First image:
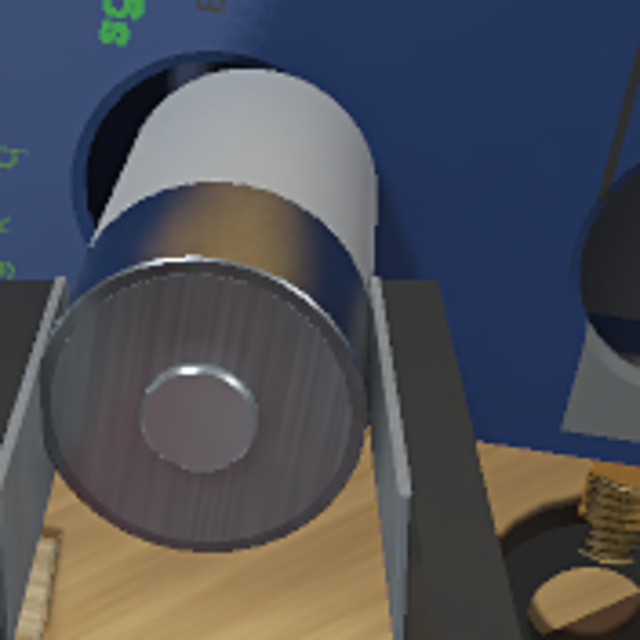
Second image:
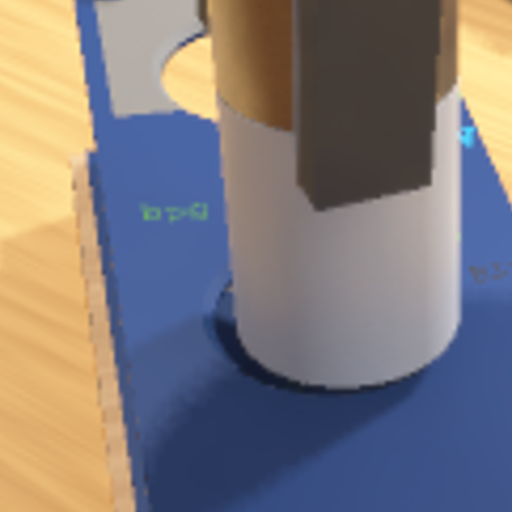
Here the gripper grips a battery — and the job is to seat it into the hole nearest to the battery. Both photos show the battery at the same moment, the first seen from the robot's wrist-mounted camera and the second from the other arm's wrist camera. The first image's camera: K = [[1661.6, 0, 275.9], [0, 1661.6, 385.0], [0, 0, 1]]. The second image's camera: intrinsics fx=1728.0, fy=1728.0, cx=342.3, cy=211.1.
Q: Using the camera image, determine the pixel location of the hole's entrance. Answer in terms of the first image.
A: (212, 191)
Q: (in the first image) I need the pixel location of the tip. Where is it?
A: (251, 189)
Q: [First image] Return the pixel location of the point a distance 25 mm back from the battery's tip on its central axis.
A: (229, 285)
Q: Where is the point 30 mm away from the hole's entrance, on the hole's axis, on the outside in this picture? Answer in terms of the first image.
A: (200, 297)
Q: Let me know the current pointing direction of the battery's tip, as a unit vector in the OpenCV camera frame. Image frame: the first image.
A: [0.07, -0.45, 0.89]
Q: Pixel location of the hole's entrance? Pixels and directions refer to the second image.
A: (327, 309)
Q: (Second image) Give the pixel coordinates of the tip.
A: (347, 316)
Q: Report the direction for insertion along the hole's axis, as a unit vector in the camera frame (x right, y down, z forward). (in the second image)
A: [-0.02, 0.79, 0.61]
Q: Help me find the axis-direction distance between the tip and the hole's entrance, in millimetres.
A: 2.0
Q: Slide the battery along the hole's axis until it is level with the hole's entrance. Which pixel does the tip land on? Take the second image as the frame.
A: (347, 329)
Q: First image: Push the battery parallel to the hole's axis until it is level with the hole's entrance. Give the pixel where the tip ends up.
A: (252, 183)
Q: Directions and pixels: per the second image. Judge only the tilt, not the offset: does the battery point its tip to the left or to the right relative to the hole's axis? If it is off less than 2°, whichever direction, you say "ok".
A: right
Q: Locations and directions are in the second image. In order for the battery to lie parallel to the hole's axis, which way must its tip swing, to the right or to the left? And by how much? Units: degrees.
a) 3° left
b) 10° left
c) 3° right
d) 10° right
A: a
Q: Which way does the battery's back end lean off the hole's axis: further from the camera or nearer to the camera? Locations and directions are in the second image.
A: further
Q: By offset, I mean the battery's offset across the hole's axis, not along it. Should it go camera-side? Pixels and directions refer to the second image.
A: No.
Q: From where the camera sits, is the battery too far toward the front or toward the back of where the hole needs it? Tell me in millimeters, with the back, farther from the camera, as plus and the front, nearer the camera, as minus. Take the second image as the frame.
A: -3.6 mm
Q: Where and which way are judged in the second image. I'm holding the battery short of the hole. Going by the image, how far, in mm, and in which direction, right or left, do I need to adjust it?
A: 2.4 mm, left
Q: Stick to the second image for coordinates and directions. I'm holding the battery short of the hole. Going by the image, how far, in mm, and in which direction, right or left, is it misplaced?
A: 2.4 mm, right
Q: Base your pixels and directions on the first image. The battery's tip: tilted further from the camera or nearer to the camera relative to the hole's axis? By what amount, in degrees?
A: 2° nearer
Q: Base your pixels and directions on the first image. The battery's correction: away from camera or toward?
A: Away from the camera.
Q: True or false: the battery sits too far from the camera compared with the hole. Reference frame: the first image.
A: False
